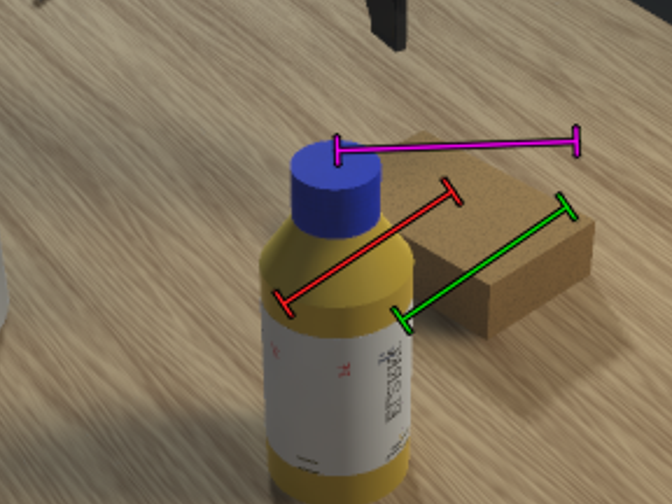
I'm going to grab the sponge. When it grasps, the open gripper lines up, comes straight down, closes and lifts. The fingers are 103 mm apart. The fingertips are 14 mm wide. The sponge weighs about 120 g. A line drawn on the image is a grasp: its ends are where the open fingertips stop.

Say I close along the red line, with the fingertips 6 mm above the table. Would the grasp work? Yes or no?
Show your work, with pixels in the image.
Open fingertips: (283, 303) and (451, 191)
Way in: a finger hits the sponge at (439, 144).
Answer: No
